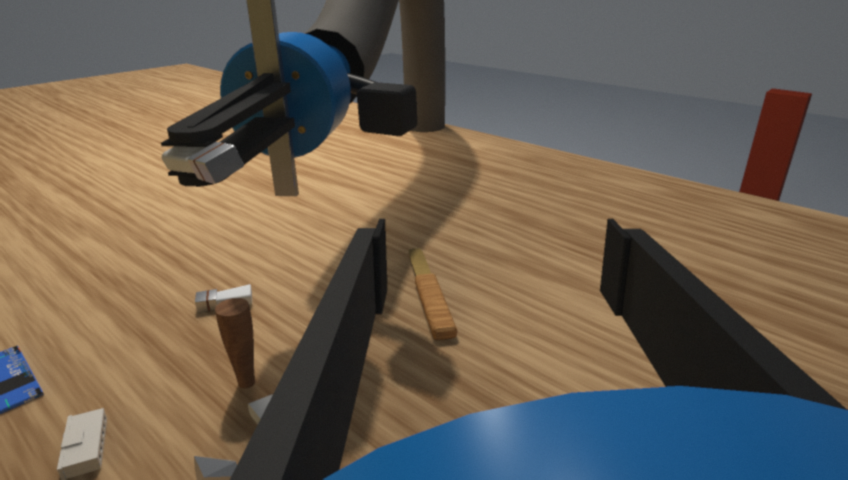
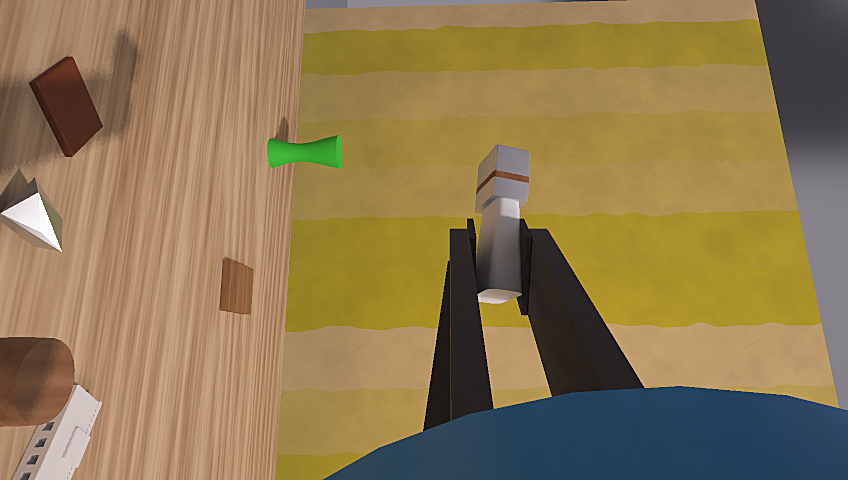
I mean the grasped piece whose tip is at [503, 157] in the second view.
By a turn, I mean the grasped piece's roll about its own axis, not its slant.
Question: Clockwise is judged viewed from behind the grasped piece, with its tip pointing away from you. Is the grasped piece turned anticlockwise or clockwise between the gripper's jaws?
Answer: Clockwise
